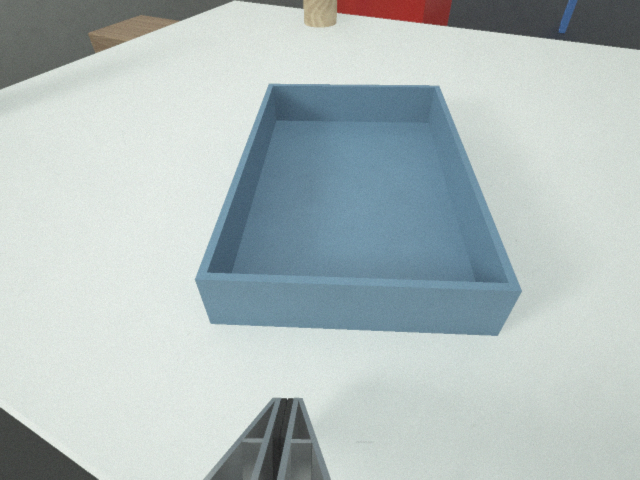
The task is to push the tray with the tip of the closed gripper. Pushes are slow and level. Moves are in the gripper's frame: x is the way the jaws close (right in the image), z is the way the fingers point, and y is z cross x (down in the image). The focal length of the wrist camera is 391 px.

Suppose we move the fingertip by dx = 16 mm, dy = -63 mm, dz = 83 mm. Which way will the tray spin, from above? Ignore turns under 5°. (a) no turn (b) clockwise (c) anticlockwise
a

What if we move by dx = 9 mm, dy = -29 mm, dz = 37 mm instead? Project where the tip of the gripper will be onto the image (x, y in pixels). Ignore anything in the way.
[316, 310]
